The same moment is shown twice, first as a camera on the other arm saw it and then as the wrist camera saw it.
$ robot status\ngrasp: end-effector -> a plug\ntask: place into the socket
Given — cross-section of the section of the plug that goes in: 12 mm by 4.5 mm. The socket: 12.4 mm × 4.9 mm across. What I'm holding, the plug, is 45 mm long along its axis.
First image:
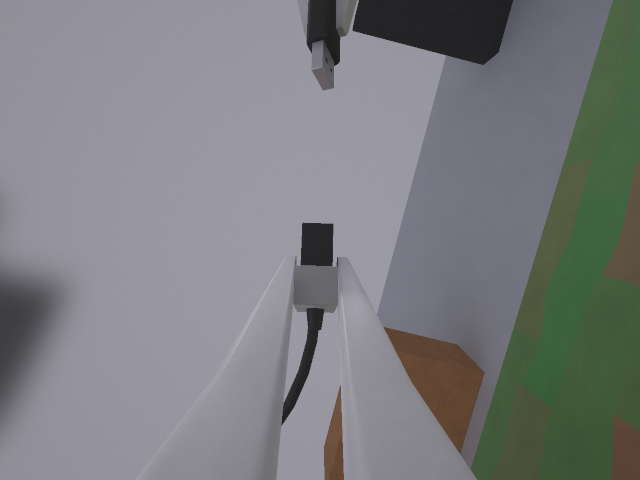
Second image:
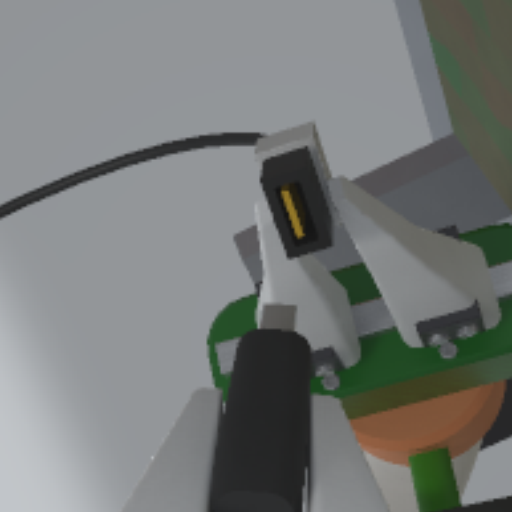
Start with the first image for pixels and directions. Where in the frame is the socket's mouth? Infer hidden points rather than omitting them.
(317, 231)
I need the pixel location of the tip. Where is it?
(322, 79)
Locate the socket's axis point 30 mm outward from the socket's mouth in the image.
(320, 145)
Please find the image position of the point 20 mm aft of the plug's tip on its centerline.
(324, 36)
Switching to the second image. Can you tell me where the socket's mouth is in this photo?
(297, 214)
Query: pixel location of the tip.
(277, 343)
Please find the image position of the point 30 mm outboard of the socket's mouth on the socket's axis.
(292, 280)
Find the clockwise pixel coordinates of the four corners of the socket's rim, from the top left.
(274, 188), (299, 180), (319, 239), (295, 247)
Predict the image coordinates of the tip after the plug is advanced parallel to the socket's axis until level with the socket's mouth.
(291, 194)
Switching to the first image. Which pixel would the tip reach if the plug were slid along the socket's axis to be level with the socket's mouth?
(318, 235)
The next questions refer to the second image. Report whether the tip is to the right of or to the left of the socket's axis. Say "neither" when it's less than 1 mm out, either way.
Left
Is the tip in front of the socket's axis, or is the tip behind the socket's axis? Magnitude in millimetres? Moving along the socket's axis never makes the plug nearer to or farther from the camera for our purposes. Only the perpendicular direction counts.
In front, 3.8 mm
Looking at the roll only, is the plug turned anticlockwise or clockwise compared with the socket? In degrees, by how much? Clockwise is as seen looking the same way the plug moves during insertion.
Clockwise, 22°
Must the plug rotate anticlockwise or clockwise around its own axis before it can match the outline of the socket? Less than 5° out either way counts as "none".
Anticlockwise
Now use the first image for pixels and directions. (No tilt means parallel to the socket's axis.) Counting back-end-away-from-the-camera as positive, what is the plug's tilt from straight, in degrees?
2 degrees
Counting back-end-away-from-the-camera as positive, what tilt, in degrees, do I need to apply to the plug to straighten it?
-2 degrees
